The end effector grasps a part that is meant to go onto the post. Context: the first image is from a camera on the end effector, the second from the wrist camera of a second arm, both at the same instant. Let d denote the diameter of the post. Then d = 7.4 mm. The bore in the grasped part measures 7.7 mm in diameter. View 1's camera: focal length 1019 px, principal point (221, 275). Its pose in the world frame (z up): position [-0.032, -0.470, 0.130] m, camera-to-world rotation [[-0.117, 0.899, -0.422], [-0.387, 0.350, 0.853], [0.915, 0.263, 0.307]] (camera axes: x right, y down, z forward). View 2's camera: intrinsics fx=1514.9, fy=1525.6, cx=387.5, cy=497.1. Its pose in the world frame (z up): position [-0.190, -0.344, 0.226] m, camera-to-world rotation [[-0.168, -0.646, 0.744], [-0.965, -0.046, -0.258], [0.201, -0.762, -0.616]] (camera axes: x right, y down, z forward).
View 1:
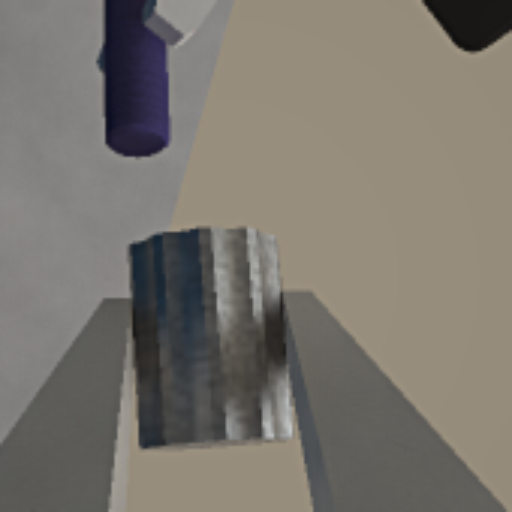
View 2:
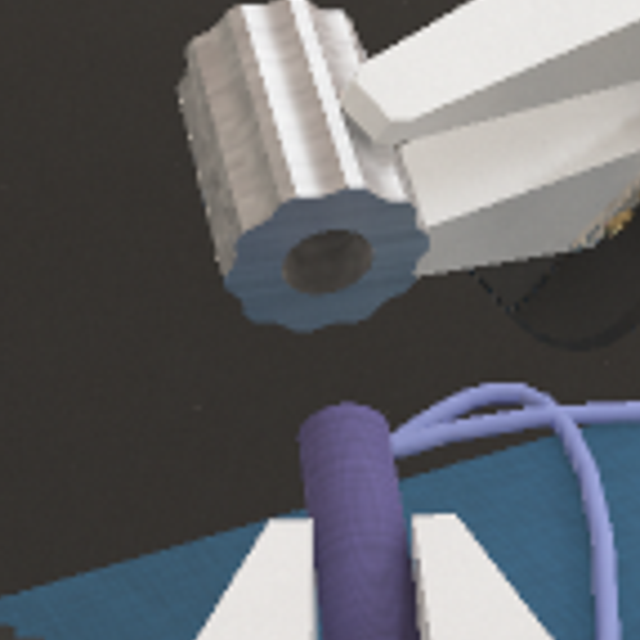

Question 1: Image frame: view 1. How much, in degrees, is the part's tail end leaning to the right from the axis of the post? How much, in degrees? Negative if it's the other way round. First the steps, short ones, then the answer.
Leading end at (202, 246)
20 mm back along its center line: (215, 421)
If it were straight, that would be at (210, 417)
The difference has a component of 6.0 px to the right
At about 9.17 px/mm, that's 6.0 / 9.17 = 0.7 mm
Its tail end leans asin(0.7 / 20) = 2° that way, so its leading end points to the left
So: 2
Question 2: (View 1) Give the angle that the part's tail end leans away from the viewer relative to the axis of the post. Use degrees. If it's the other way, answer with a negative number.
9
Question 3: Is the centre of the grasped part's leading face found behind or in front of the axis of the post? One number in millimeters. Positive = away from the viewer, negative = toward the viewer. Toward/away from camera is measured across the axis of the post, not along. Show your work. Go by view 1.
View 1: leading end at (202, 246), post at (137, 144)
View 2: leading end at (328, 263), post at (342, 430)
Let g be the gap along the axis, d the offset away from view 1's camera, and s the offset to the right in view 1
s ≈ 7.0 mm
In view 1 it looks 11.7 mm out along the axis: 0.88 g + 0.48 d - 0.02 s = 11.7
In view 2 it looks 0.8 mm across the axis (right is positive): -0.78 d + 0.62 s = 0.8
Solving: g = 11.0 mm, d = 4.5 mm
So: 4.5
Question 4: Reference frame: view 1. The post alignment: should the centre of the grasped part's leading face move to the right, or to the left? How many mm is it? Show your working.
Leading end at (202, 246), post at (137, 144)
Gap along the axis ≈ 10.9 mm
Pushed straight on, it lands at (198, 161)
Its miss has a component of 60.2 px to the right
Scale that way ≈ 8.62 px/mm
Offset = 60.2 / 8.62 = 7.0 mm
So: 7.0 mm left
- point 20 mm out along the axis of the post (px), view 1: (141, 310)
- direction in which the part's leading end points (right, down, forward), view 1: [-0.07, -0.98, 0.20]
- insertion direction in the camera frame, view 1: [-0.05, -0.93, 0.36]
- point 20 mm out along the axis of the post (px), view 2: (318, 264)
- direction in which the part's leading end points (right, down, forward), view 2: [0.24, 0.82, -0.51]
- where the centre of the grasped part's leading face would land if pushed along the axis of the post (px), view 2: (342, 358)
